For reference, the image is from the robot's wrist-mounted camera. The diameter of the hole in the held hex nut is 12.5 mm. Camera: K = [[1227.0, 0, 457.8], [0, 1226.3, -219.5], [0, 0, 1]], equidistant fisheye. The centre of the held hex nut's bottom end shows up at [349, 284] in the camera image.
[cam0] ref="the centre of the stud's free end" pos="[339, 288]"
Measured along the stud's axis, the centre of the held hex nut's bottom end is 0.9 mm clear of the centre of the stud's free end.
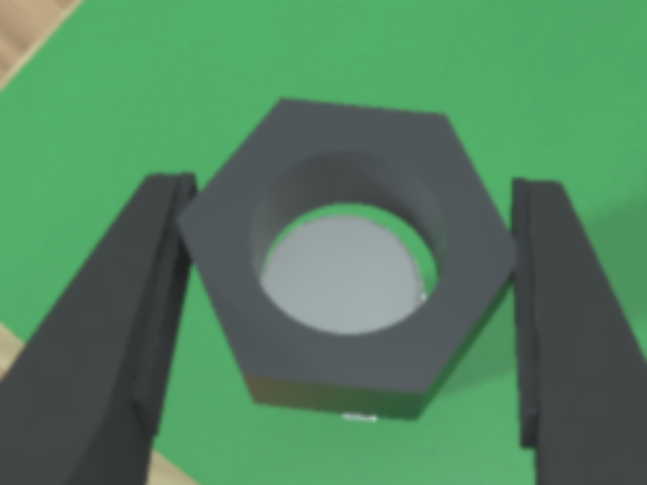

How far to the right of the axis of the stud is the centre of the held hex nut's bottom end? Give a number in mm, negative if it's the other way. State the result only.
0.7
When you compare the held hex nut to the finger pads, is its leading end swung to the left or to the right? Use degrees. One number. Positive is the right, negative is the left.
-4.1
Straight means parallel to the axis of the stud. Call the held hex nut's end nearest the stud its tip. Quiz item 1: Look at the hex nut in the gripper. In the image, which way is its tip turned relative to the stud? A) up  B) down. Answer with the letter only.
B
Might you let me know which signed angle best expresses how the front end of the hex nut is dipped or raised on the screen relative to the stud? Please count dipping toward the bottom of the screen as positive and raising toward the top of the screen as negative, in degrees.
+2.5°
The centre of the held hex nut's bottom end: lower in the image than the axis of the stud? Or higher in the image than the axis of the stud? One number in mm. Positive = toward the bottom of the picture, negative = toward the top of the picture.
0.0
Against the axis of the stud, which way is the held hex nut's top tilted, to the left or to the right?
Right
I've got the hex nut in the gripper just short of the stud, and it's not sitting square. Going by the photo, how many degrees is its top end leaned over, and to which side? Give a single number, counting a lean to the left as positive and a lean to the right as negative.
-3.4°
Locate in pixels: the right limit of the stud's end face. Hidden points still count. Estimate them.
[420, 289]
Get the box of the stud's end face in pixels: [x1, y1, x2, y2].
[259, 213, 420, 365]
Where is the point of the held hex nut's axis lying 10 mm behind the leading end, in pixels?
[348, 240]
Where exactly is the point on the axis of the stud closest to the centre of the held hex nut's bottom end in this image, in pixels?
[338, 285]
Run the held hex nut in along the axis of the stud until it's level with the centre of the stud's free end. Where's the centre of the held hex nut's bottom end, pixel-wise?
[350, 287]
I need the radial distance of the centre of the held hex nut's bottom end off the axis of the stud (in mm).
0.7 mm
